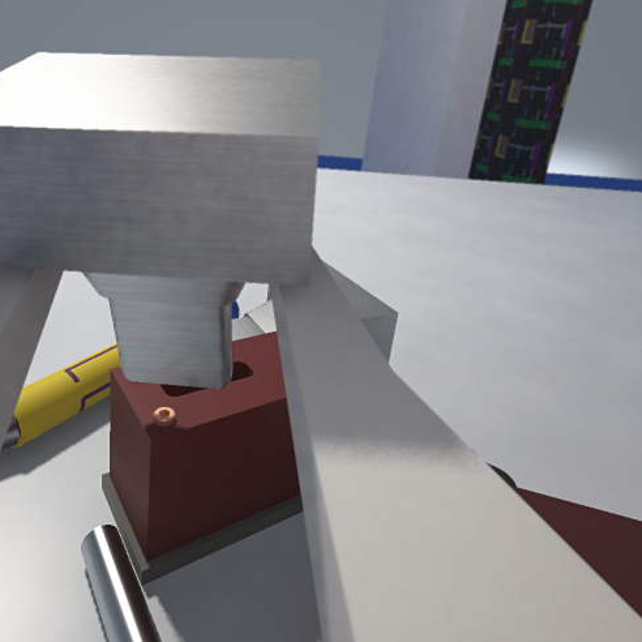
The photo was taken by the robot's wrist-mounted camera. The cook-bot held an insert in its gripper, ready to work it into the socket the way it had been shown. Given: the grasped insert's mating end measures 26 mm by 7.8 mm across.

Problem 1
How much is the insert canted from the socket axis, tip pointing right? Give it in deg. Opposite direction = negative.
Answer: 6

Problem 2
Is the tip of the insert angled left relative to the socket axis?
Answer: No

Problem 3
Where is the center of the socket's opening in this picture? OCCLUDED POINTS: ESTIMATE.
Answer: x=208, y=378

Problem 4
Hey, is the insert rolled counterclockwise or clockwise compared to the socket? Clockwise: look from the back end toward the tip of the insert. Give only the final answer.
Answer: Clockwise

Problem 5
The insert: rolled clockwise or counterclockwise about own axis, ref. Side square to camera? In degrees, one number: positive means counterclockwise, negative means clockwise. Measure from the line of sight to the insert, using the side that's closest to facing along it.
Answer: -18

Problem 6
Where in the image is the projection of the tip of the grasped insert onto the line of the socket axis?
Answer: x=211, y=340

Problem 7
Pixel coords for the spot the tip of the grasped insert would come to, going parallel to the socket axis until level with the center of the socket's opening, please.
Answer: x=176, y=414

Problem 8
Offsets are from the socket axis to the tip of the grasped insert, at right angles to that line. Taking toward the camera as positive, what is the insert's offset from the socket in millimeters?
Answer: 15.8 mm

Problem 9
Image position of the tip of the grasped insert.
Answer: x=178, y=373

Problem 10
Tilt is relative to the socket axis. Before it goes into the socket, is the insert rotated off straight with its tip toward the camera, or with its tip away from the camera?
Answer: It's rotated with its tip away from the camera.

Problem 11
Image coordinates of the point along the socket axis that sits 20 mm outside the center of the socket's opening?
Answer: x=213, y=312

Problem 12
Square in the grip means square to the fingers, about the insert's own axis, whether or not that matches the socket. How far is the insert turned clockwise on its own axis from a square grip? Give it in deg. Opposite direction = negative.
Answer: 11

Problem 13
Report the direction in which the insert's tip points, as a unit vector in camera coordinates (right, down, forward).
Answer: [0.00, 0.85, 0.52]
